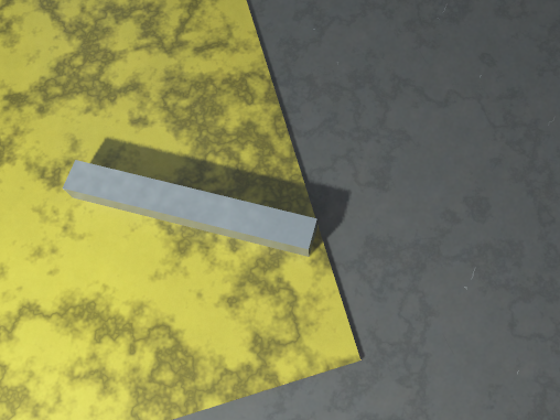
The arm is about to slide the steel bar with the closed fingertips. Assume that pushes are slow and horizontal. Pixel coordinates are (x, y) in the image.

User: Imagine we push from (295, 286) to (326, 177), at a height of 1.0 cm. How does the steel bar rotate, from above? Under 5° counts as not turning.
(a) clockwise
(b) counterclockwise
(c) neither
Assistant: b
